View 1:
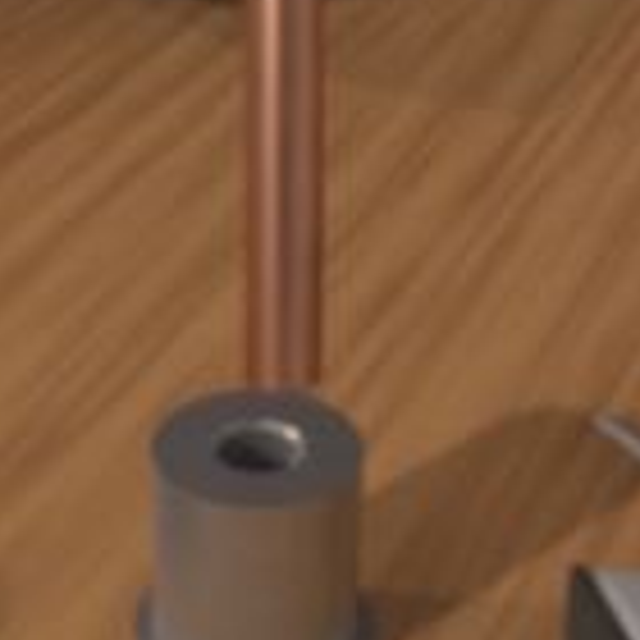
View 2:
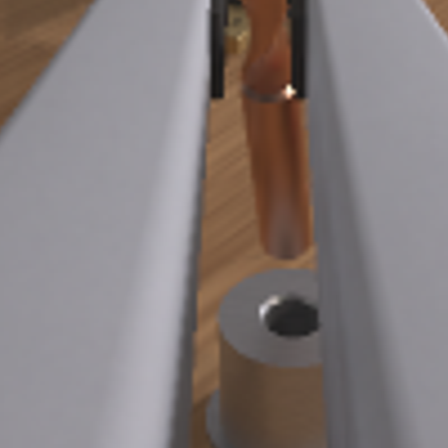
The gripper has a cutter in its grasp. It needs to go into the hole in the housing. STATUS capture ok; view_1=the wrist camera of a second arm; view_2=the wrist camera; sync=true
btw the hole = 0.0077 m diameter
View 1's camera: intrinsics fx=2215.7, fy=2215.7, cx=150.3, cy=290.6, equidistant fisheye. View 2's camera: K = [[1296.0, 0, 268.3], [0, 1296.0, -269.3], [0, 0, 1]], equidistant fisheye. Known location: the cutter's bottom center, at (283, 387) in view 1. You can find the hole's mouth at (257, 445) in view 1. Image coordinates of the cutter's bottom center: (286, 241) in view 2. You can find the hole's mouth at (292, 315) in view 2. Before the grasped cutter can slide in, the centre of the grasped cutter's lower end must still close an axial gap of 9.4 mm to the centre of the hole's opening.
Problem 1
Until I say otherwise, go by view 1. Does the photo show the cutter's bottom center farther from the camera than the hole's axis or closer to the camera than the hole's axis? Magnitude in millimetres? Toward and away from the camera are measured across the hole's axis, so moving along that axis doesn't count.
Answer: closer, 4.6 mm
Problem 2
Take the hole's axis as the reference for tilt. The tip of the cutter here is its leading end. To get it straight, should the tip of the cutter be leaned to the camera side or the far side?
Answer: Lean it 18° to the far side.
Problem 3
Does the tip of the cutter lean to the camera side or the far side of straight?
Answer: It leans to the camera side, by 18°.
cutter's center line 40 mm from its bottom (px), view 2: (266, 56)
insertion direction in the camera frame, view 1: [0.01, 0.87, 0.49]
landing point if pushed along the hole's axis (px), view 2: (285, 291)
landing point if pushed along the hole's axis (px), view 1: (281, 474)
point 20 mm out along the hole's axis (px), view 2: (295, 204)
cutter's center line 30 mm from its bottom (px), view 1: (284, 53)
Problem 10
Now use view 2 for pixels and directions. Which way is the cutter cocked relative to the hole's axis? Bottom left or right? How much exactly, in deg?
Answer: right, 4°
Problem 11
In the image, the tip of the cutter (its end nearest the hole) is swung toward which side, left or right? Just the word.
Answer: right
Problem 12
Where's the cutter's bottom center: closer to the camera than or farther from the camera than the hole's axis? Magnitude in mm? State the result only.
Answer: farther, 5.0 mm
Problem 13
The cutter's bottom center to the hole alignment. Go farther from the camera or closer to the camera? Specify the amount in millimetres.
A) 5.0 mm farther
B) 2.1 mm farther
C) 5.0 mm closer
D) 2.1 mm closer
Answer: C
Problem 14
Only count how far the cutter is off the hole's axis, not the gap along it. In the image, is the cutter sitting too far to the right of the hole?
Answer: No
